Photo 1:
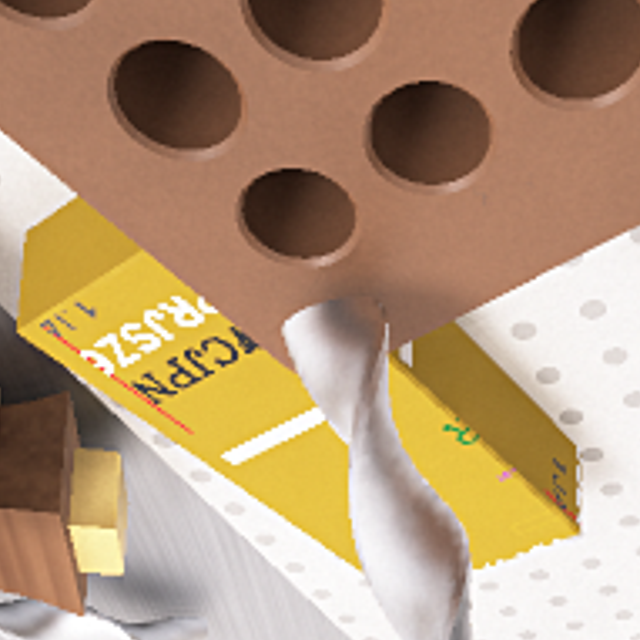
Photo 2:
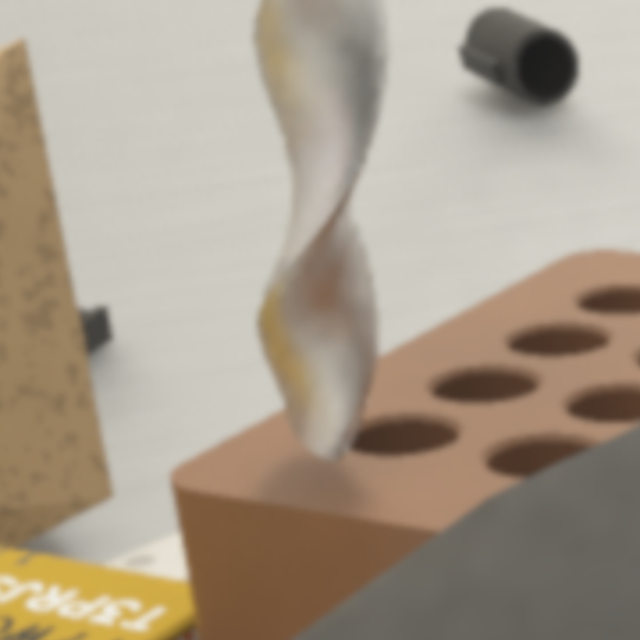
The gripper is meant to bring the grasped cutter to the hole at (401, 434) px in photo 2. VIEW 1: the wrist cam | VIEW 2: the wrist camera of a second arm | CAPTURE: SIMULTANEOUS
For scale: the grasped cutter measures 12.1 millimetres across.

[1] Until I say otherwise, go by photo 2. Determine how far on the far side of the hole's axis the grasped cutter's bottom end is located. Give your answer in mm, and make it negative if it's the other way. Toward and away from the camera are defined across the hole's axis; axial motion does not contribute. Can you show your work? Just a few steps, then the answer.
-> Photo 2: leading end at (317, 426), hole at (401, 434)
Photo 1: leading end at (332, 317), hole at (299, 220)
Let g be the gap along the axis, d the offset away from photo 2's camera, and s the offset to the right in photo 2
s ≈ -8.7 mm
In photo 2 it looks 1.5 mm out along the axis: 0.94 g + 0.34 d + 0.01 s = 1.5
In photo 1 it looks 4.2 mm across the axis (right is positive): -0.98 d + 0.18 s = 4.2
Solving: g = 3.8 mm, d = -5.9 mm
=> -5.9
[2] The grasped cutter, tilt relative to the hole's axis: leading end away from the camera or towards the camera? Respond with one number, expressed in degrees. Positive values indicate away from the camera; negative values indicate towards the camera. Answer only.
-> 17
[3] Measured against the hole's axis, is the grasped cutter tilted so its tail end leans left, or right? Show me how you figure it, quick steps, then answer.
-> Leading end at (317, 426)
30 mm back along its center line: (320, 166)
If it were straight, that would be at (276, 132)
The difference has a component of 40.4 px right
At about 10.62 px/mm, that's 40.4 / 10.62 = 3.8 mm
Its tail end leans asin(3.8 / 30) = 7° that way, so its leading end points left
=> right
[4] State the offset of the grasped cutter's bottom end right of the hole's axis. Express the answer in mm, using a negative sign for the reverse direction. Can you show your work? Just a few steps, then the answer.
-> Leading end at (317, 426), hole at (401, 434)
Gap along the axis ≈ 3.8 mm
Pushed straight in, it lands at (321, 460)
Its miss has a component of 82.4 px left
Scale that way ≈ 9.47 px/mm
Offset = 82.4 / 9.47 = 8.7 mm
=> -8.7
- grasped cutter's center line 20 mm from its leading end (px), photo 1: (382, 461)
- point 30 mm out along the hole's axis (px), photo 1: (289, 466)
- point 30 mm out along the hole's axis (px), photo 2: (368, 153)
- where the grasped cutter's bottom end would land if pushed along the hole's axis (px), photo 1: (333, 289)
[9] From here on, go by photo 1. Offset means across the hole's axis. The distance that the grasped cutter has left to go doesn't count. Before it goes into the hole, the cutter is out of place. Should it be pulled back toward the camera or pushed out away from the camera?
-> Pulled back
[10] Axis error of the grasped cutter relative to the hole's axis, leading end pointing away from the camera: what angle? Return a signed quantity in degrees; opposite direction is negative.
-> 4
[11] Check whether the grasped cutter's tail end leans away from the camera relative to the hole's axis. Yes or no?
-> no
